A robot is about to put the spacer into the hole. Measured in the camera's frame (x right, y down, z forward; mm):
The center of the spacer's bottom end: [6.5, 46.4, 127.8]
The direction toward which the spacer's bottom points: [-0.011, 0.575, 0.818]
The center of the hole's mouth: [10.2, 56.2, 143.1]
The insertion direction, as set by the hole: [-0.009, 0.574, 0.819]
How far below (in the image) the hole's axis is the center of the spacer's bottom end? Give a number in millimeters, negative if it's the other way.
0.8
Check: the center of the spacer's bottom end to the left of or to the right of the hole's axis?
Left
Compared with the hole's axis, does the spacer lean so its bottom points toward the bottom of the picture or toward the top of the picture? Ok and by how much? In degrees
0.1 deg down
